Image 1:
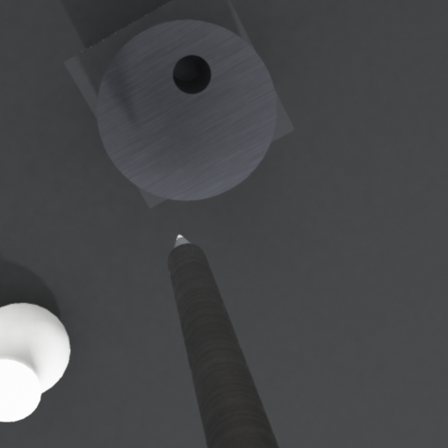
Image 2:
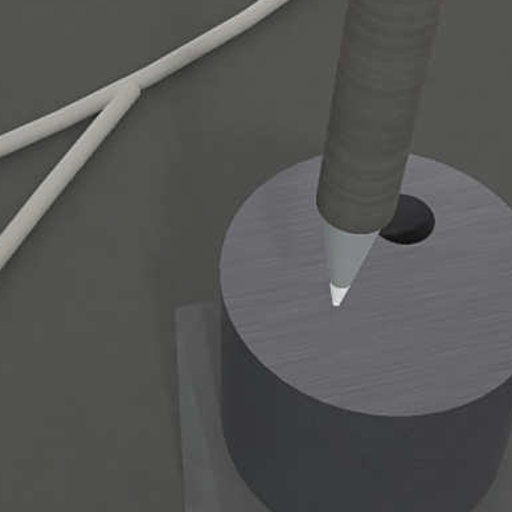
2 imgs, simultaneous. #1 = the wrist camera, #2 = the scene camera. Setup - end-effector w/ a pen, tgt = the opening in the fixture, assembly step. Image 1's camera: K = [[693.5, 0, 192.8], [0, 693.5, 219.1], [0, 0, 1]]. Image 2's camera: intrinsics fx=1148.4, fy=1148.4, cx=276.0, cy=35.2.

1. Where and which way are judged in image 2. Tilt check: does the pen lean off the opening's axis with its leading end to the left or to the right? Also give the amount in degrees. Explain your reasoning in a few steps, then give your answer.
Leading end at [336, 302]
30 mm back along its center line: [366, 148]
If it were straight, that would be at [352, 145]
The difference has a component of 14.6 px to the right
At about 8.73 px/mm, that's 14.6 / 8.73 = 1.7 mm
Its tail end leans asin(1.7 / 30) = 3° that way, so its leading end points to the left
Answer: Left, 3°
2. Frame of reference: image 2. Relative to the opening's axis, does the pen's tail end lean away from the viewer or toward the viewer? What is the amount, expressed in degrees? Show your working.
Leading end at [336, 302]
30 mm back along its center line: [366, 148]
If it were straight, that would be at [352, 145]
The difference has a component of 0.5 px toward the viewer
At about 6.3 px/mm, that's 0.5 / 6.3 = 0.1 mm
Its tail end leans asin(0.1 / 30) = 0° that way
Answer: 0°
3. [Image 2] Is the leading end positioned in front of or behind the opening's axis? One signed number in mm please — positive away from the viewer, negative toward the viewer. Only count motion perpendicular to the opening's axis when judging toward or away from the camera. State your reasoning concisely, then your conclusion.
Leading end at [336, 302], opening at [402, 218]
Gap along the axis ≈ 28.6 mm
Pushed straight in, it lands at [324, 418]
Its miss has a component of 208.4 px toward the viewer
Scale that way ≈ 5.14 px/mm
Offset = 208.4 / 5.14 = 40.5 mm
Answer: -40.5
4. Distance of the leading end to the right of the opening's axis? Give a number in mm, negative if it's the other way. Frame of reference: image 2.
-8.2
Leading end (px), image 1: [179, 236]
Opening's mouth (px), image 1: [192, 74]
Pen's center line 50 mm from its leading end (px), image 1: [201, 311]
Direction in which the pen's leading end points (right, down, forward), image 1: [-0.11, -0.29, 0.95]
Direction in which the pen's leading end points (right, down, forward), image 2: [-0.08, 0.74, 0.66]
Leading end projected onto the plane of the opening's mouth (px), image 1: [176, 208]
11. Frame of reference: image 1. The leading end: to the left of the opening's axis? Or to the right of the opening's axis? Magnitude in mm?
Left, 5.0 mm
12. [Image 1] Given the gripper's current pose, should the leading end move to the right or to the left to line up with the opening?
Right
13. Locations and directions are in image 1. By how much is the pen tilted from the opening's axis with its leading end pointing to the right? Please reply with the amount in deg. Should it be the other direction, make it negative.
-3
